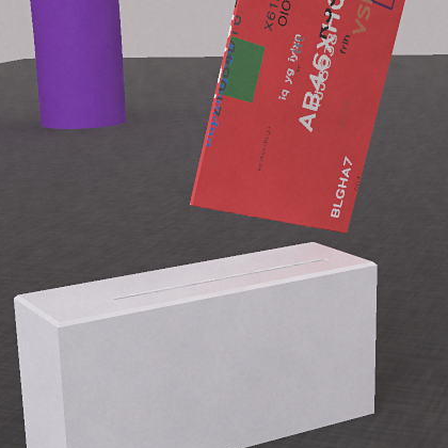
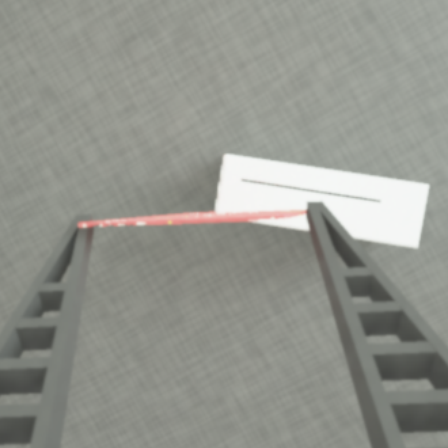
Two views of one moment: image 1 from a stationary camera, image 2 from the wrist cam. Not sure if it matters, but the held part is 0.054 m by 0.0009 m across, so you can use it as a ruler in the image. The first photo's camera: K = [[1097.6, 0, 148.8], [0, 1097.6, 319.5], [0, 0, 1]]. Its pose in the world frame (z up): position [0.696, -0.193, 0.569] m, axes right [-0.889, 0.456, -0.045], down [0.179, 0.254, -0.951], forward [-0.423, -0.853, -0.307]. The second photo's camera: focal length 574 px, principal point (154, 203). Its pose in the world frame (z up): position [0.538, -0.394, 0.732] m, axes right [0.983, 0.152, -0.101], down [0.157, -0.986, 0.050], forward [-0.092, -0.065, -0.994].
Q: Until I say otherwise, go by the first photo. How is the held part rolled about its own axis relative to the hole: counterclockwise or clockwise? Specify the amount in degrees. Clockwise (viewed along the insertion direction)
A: 12 degrees counterclockwise

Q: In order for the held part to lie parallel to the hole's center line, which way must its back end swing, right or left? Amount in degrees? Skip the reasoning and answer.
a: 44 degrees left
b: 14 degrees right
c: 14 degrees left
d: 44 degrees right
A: c

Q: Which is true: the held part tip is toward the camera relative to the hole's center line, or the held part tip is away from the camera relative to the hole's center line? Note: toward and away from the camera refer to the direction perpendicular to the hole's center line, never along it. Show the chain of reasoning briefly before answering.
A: Tip at (273, 220), hole at (224, 277)
Gap along the axis ≈ 8.1 mm
Pushed straight in, it lands at (273, 253)
Its miss has a component of 23.2 px away from the camera
Scale that way ≈ 1.15 px/mm
Offset = 23.2 / 1.15 = 20.2 mm
Answer: Away

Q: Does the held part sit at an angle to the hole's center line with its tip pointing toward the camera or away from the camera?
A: Toward

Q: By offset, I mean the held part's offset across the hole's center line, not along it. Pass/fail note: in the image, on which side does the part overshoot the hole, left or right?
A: Right

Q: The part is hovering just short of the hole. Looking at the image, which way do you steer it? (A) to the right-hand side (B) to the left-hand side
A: B
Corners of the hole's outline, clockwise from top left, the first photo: (117, 297), (320, 258), (323, 260), (119, 298)
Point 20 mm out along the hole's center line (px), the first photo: (222, 188)
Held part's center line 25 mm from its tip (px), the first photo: (298, 114)
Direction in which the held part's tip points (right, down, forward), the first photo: [-0.22, 0.96, 0.16]
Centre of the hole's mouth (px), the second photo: (310, 190)
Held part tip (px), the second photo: (255, 212)
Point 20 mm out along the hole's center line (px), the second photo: (319, 192)
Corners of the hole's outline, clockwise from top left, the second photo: (244, 178), (378, 199), (377, 202), (243, 182)
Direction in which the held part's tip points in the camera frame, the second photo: [0.39, -0.01, 0.92]
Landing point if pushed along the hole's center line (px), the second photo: (253, 210)

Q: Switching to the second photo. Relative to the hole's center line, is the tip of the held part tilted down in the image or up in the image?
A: Down

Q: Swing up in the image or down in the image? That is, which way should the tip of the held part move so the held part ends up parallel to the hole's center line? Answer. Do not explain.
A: Up
